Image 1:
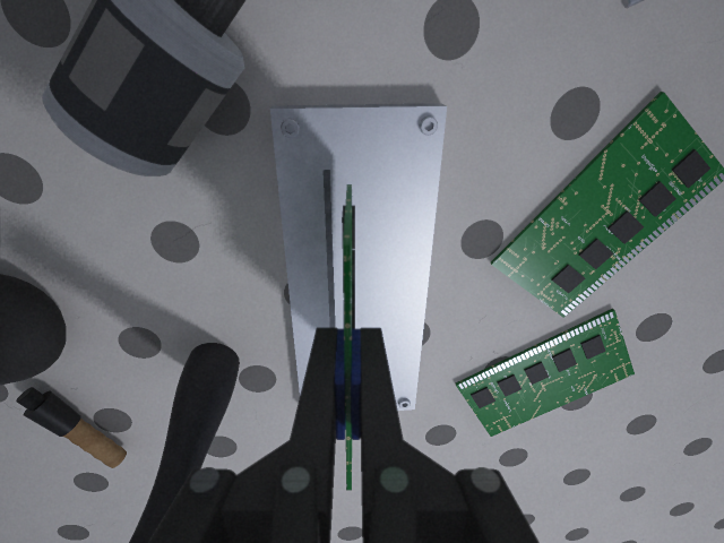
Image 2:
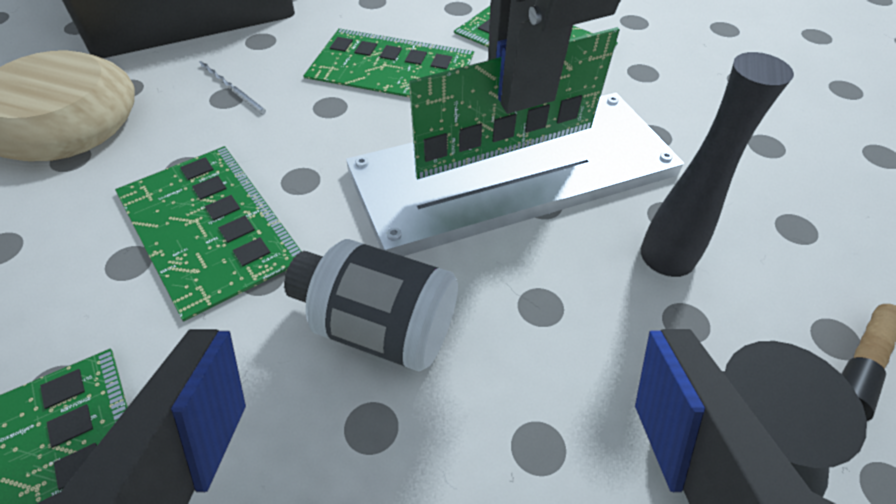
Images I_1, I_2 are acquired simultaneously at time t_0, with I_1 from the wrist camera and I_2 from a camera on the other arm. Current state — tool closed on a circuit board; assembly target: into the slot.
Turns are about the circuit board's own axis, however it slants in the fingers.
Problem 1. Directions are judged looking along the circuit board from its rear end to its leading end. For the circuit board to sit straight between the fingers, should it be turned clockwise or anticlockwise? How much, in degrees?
0°

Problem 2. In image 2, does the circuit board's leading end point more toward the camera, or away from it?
Away
